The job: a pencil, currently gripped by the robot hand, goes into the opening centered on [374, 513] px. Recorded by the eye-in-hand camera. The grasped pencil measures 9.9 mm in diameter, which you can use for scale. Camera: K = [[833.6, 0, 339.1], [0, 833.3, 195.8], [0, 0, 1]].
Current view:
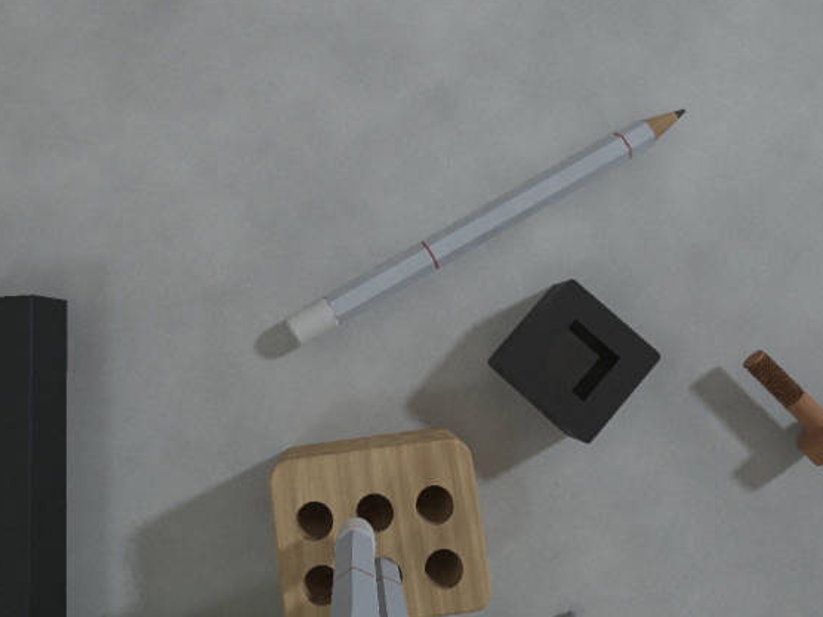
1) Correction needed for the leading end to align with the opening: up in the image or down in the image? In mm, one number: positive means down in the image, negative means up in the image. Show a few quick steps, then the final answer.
Leading end at (355, 536), opening at (374, 513)
Gap along the axis ≈ 6.6 mm
Pushed straight in, it lands at (355, 530)
Its miss has a component of 17.9 px down in the image
Scale that way ≈ 3.9 px/mm
Offset = 17.9 / 3.9 = 4.6 mm
Answer: -4.6

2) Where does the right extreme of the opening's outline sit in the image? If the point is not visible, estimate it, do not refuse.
(393, 513)

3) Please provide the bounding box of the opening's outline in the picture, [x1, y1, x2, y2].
[355, 493, 393, 533]

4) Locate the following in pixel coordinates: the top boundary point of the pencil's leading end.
(355, 520)

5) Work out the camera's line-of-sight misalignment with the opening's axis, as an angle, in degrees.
11 degrees

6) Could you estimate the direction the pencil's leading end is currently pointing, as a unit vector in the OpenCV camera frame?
[0.02, 0.18, 0.98]
